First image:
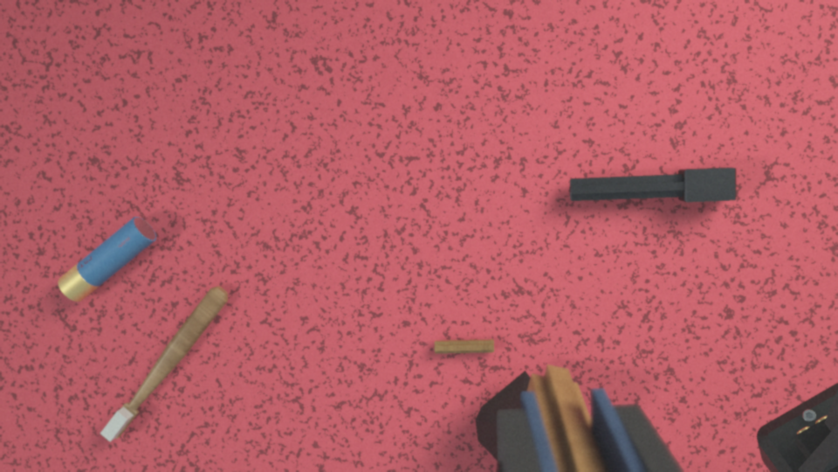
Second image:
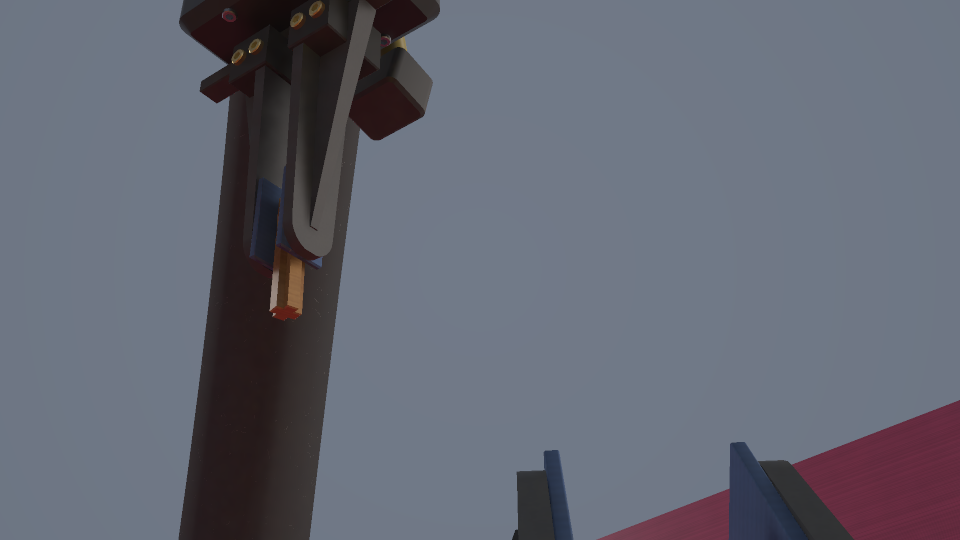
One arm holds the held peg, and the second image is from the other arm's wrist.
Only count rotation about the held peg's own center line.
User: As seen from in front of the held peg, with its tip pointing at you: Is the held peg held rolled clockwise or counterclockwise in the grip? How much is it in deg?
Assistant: Counterclockwise, 15°
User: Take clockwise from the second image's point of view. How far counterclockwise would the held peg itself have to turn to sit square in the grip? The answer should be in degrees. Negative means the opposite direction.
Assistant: -15
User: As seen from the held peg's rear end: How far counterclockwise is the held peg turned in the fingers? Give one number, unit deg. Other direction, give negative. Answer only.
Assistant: -15
